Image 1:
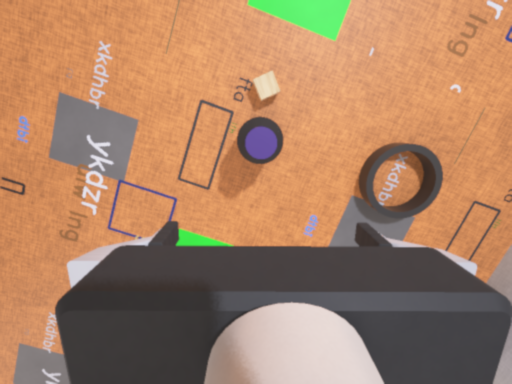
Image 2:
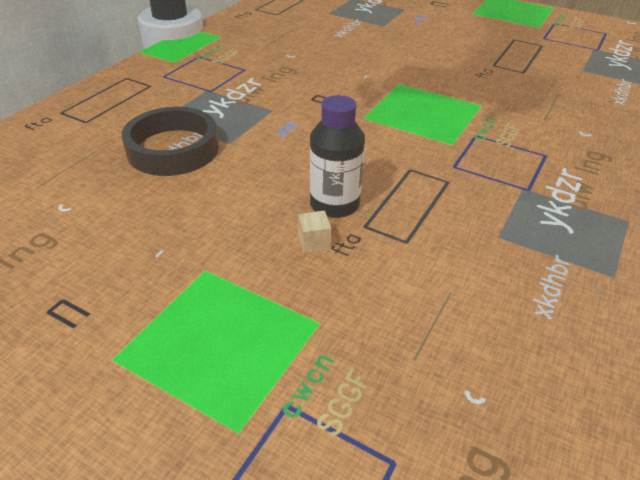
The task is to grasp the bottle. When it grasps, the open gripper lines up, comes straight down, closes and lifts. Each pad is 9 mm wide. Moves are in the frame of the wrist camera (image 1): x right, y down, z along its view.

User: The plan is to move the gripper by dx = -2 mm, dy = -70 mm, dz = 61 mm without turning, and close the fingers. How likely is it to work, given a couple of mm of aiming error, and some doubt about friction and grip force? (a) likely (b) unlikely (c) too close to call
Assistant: b

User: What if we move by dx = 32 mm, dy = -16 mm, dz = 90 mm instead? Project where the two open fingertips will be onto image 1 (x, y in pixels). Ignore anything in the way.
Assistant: (241, 199) and (353, 200)

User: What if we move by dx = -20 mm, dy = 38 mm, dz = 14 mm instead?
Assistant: (154, 285) and (316, 286)
